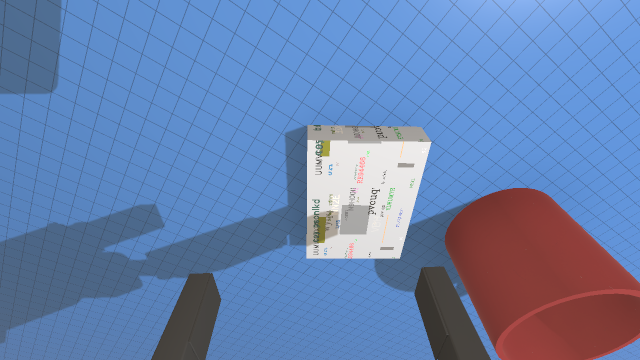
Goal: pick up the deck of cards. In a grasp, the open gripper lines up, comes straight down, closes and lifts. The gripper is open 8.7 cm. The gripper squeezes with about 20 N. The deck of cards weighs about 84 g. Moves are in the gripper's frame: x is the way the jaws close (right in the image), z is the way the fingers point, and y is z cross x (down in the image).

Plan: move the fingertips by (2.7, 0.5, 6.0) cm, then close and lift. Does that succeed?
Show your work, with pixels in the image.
Open fingertips: (288, 205) and (430, 201)
Their height above the table: 1.4 cm
Way in: clear.
The fingers overlap it by 0.4 cm from their tips.
Width at the pads: 6.4 cm
Once gripped, the pads press on it head-on.
Weight: about 84 g
Center of mass: (358, 198), 0.1 cm horizontally from the middle of where it's gripped
The pads can hold that.
Answer: Yes

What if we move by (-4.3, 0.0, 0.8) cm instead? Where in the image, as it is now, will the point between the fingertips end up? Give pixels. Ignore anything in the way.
(223, 270)

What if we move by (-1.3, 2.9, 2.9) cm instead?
(294, 272)

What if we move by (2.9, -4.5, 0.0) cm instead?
(397, 200)
